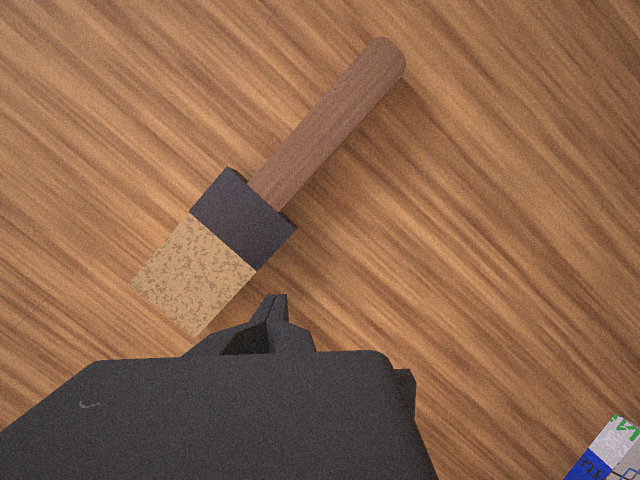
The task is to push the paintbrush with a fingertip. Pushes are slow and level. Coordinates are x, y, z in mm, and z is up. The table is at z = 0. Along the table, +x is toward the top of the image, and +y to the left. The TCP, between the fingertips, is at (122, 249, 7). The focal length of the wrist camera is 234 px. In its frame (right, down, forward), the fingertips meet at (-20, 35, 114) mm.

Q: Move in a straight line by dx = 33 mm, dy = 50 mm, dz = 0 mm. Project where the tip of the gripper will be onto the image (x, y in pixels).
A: (170, 245)

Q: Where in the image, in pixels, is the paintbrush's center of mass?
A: (257, 208)

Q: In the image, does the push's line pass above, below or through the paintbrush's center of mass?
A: Below it

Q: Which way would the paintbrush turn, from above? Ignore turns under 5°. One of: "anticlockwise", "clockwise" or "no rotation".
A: clockwise
